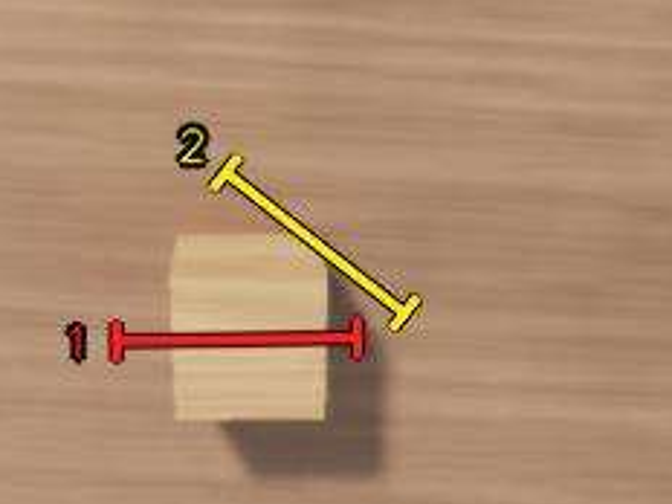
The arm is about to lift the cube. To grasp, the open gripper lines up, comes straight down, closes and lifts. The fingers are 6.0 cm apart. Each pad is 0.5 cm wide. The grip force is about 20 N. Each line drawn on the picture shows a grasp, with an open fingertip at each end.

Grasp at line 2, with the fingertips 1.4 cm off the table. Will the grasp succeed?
No
